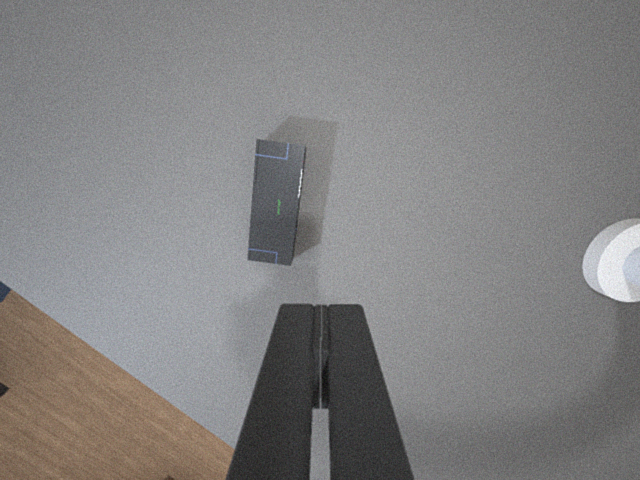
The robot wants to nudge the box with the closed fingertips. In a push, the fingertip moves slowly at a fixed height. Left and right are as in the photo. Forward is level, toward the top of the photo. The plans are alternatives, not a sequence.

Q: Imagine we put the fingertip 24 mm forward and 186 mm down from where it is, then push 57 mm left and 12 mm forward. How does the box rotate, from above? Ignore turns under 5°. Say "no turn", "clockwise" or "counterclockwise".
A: counterclockwise

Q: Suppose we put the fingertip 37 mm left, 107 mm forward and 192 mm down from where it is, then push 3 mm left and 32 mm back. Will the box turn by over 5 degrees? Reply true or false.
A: false

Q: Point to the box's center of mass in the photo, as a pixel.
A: (276, 204)

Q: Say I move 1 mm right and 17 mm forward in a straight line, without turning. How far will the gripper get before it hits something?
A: All the way
